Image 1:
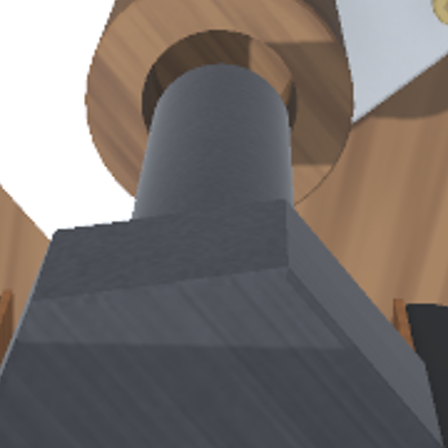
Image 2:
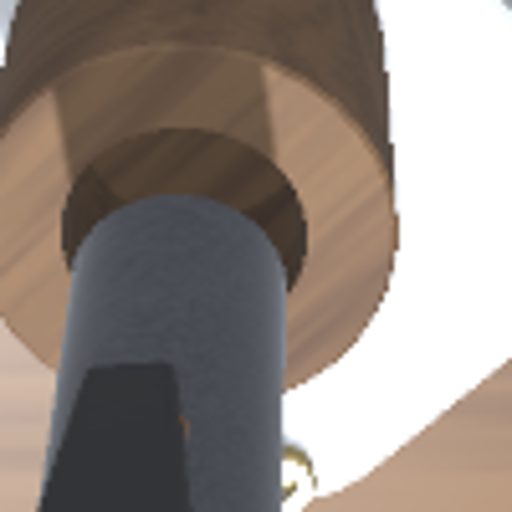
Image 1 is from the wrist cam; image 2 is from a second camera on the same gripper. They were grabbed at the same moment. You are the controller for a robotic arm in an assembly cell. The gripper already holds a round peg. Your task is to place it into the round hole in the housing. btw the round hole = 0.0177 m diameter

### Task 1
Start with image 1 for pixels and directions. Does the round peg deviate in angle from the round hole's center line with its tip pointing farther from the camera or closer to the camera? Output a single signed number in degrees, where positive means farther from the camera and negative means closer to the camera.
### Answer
0

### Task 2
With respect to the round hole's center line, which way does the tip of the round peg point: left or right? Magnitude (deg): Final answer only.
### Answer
0°
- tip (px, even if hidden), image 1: [221, 124]
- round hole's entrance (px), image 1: [219, 104]
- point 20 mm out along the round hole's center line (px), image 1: [213, 177]
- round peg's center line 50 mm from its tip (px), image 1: [201, 388]
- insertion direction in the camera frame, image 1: [-0.01, -0.22, 0.97]
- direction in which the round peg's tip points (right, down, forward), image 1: [-0.01, -0.22, 0.98]
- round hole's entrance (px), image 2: [183, 236]
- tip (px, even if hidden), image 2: [179, 277]
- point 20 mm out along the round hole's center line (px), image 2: [172, 398]
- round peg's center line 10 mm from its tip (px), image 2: [173, 359]
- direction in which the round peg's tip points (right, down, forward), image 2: [0.07, -0.38, 0.92]
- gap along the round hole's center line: 6.1 mm
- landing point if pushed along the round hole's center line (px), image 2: [182, 232]
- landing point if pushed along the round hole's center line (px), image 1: [222, 104]

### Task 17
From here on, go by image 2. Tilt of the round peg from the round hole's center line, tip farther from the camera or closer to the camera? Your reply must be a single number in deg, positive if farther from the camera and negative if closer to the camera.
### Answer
0

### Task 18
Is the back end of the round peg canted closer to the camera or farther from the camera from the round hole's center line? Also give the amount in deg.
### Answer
0°
